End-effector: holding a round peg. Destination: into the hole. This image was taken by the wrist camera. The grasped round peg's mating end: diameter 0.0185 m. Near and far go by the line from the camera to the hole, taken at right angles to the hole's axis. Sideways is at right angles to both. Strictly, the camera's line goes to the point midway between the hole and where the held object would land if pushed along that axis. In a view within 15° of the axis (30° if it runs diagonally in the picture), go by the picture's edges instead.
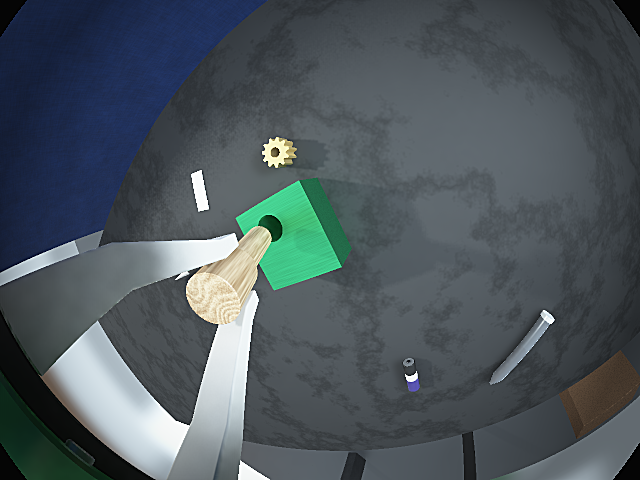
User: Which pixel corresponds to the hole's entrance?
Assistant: [270, 228]
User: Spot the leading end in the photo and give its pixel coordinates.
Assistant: [260, 237]
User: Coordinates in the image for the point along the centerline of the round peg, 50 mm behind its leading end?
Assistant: [239, 263]
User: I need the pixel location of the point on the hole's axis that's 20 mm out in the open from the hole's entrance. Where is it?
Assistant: [256, 235]
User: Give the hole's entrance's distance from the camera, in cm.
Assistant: 19.0 cm
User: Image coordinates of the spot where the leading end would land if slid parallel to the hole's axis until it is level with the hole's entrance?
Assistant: [268, 232]
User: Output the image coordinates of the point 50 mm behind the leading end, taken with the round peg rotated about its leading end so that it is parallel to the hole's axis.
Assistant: [217, 261]
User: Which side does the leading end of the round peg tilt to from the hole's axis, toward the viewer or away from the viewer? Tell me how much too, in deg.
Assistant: Away, 15°
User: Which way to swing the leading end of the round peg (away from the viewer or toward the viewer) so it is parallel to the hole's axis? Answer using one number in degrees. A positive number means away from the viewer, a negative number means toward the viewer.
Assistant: -15
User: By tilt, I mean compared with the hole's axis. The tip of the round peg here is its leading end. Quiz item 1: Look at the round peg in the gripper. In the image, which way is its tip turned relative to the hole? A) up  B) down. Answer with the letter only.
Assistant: A
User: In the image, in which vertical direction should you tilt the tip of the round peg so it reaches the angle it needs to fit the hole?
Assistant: Down
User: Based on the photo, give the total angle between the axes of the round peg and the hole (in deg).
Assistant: 17°
